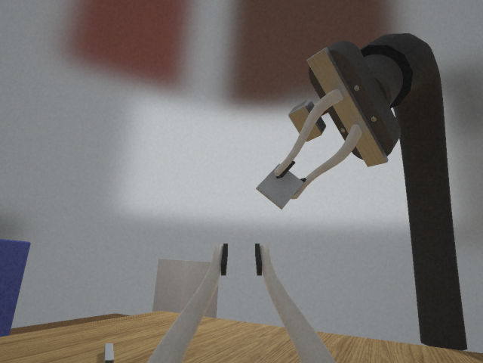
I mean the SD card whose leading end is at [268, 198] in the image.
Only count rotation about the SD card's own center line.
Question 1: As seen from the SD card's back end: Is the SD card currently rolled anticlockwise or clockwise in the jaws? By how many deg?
clockwise, 28°
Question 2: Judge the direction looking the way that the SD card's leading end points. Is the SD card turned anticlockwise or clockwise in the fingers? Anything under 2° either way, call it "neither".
clockwise
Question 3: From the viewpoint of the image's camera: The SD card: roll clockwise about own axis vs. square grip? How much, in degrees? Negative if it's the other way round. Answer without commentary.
-28
